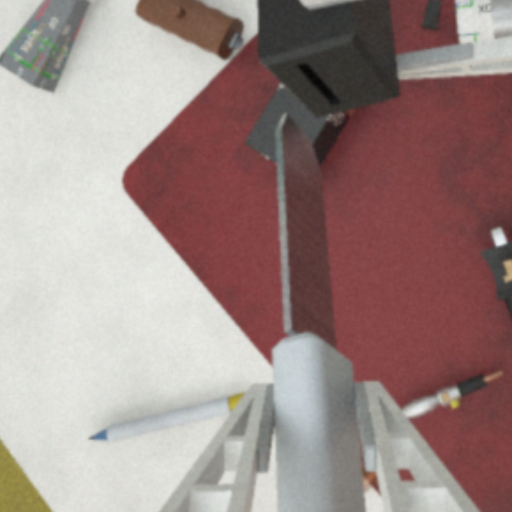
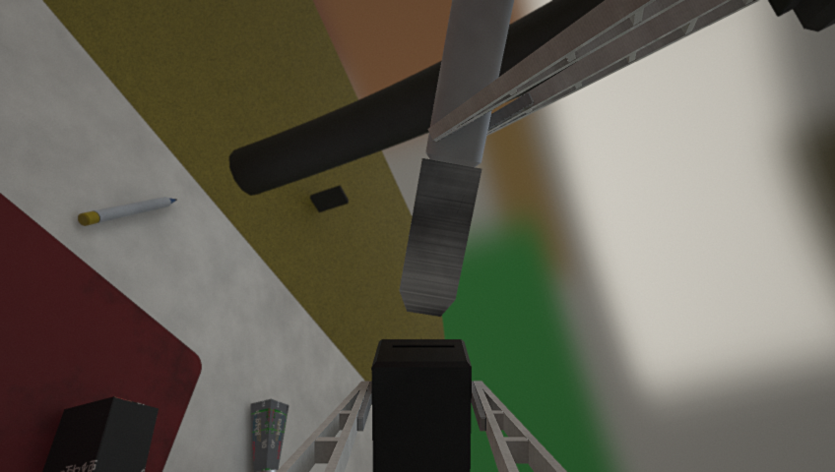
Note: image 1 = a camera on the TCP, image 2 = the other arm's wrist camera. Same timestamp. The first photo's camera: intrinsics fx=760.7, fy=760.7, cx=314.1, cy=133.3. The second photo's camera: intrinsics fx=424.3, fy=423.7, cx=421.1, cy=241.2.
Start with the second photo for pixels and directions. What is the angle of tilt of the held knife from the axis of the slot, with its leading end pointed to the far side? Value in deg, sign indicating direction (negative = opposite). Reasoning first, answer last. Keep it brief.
If it were straight, the held knife would be seen about 74° from end-on
It's seen about 69° from end-on
Its back end leans 74 - 69 = 5° to the near side, so its leading end points to the far side
Answer: 5
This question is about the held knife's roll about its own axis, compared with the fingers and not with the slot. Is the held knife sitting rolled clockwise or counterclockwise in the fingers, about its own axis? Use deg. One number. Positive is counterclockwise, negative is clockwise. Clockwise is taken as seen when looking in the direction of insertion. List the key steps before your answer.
Across its leading end, its midline runs from (406, 311) to (440, 316)
Square in the fingers, that would run from (408, 308) to (439, 319)
So it's rolled about 26° counterclockwise
Answer: 26
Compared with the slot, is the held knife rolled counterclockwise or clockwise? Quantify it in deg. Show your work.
Across its leading end, its midline runs from (406, 311) to (440, 316)
Matched to the slot, that would run from (406, 310) to (440, 316)
So it's rolled about 2° counterclockwise
Answer: counterclockwise, 2°
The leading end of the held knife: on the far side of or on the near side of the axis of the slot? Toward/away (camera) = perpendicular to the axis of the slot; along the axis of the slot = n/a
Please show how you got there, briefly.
The second photo: leading end at (423, 313), slot at (423, 346)
The first photo: leading end at (297, 127), slot at (320, 85)
Let g be the gap along the axis, d the offset away from the second photo's camera, and s the offset to the right in the second photo
s ≈ 0.2 mm
In the second photo it looks 12.2 mm out along the axis: 0.94 g + 0.35 d = 12.2
In the first photo it looks -6.2 mm across the axis (right is positive): -0.93 d - 0.37 s = -6.2
Solving: g = 10.5 mm, d = 6.6 mm
Answer: far side
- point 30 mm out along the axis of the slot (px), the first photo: (326, 194)
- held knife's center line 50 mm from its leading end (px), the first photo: (309, 311)
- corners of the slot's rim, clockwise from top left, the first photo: (296, 66), (306, 63), (341, 103), (332, 105)
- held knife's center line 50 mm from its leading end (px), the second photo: (447, 186)
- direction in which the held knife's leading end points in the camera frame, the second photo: [-0.17, 0.96, 0.21]
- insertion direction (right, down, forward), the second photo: [0.00, 0.99, 0.11]
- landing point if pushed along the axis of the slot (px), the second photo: (423, 339)
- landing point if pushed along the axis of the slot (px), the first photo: (296, 91)
